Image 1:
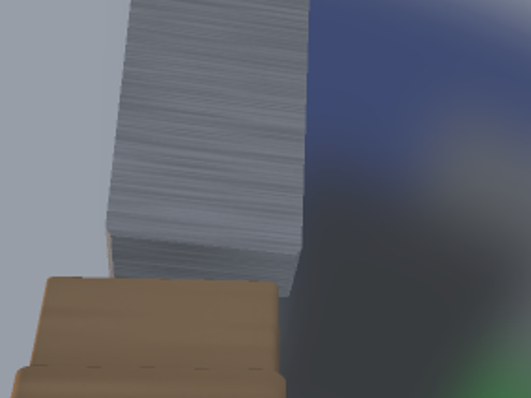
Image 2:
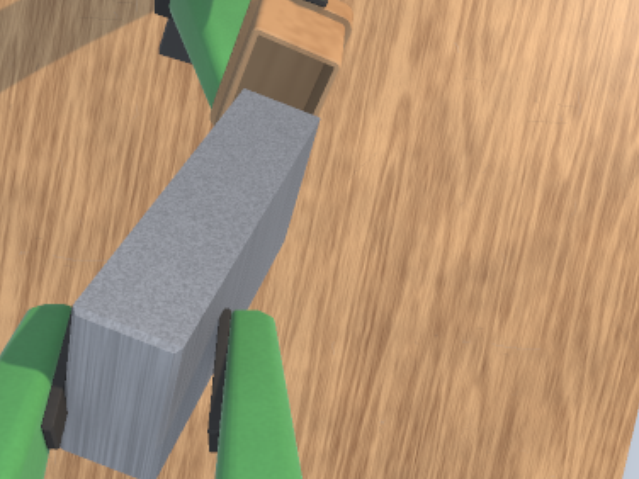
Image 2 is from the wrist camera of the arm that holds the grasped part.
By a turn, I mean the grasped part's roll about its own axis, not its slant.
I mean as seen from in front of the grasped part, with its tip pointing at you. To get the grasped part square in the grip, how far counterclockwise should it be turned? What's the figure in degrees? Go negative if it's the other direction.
-13
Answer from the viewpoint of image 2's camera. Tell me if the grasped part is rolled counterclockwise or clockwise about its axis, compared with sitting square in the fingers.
Clockwise
